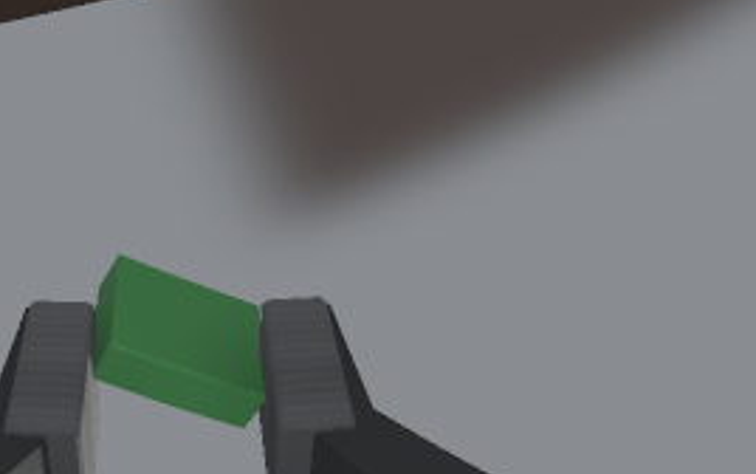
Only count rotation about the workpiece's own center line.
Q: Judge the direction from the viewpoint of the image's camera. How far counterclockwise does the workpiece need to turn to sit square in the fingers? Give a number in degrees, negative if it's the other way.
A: 26.9
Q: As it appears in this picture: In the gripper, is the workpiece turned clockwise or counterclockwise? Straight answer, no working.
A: Clockwise
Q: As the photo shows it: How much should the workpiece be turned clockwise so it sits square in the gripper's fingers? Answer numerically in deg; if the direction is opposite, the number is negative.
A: -26.9
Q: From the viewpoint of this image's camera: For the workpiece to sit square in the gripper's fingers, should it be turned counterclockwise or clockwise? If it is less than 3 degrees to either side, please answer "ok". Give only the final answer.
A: Counterclockwise
